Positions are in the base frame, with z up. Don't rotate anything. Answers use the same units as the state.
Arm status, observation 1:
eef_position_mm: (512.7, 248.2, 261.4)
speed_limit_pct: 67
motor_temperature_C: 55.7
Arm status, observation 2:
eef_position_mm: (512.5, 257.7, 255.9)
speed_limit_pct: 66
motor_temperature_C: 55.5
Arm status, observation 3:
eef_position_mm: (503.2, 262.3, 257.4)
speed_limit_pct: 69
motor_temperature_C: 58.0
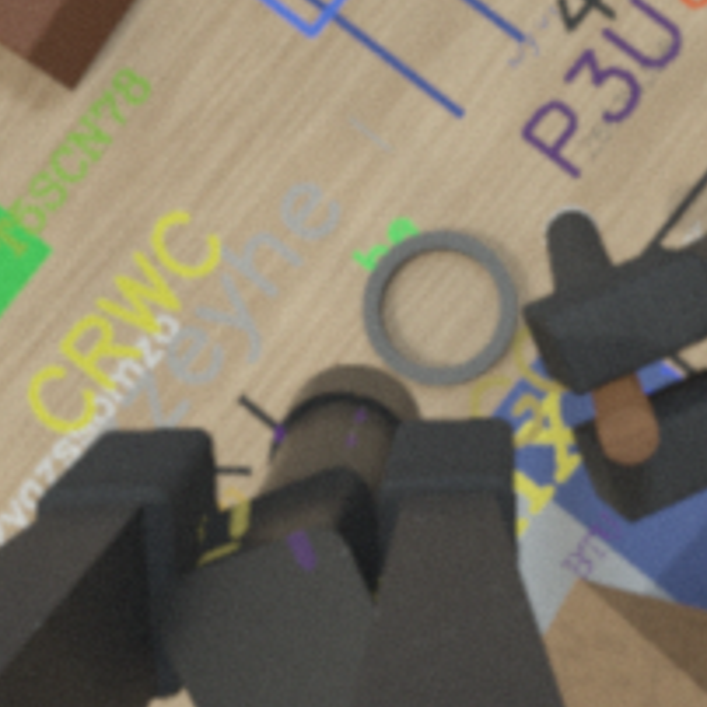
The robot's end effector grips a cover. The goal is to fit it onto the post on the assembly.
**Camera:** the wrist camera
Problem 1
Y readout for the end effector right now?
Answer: 262.3 mm
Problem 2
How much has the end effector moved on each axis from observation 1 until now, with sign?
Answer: (-9.5, 14.1, -4.0)
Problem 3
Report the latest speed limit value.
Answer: 69%
